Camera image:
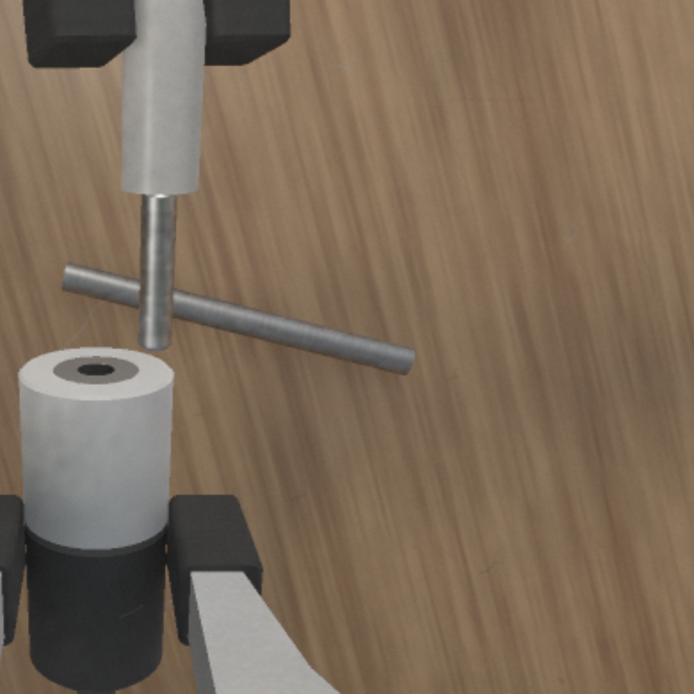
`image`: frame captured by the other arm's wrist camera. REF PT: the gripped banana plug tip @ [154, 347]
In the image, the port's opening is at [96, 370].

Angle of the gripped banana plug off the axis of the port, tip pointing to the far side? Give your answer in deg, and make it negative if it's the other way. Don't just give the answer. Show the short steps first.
If it were straight, the gripped banana plug would be seen about 73° from end-on
It's seen about 73° from end-on
Its rear end leans 73 - 73 = 0°
=> 0
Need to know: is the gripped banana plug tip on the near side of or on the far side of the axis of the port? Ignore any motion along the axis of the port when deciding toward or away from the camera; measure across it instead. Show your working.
Tip at [154, 347], port at [96, 370]
Gap along the axis ≈ 1.9 mm
Pushed straight in, it lands at [154, 363]
Its miss has a component of 7.3 px to the far side
Scale that way ≈ 2.69 px/mm
Offset = 7.3 / 2.69 = 2.7 mm
=> far side
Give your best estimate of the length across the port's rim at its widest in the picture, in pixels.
38
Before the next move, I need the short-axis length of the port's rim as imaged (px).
12
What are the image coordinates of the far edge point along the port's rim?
[96, 364]
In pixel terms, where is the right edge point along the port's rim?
[115, 370]
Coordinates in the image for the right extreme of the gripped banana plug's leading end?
[166, 348]
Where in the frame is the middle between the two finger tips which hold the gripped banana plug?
[159, 54]
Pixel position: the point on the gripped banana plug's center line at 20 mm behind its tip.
[160, 169]
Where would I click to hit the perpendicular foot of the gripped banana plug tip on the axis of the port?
[96, 354]
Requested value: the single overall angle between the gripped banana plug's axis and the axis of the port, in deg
0
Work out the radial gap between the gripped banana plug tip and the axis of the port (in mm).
7.4
